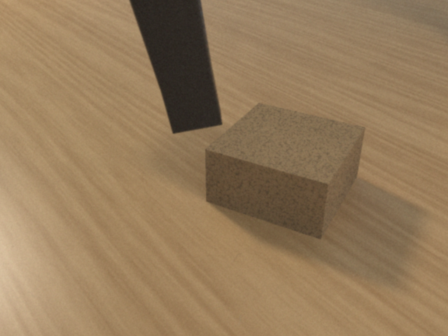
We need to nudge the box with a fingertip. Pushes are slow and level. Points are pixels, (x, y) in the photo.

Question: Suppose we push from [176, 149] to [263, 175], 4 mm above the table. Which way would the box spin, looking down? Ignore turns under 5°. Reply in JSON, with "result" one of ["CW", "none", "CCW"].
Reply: {"result": "none"}

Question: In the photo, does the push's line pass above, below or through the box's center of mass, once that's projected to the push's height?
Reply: Through it

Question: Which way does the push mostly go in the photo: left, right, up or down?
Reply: right
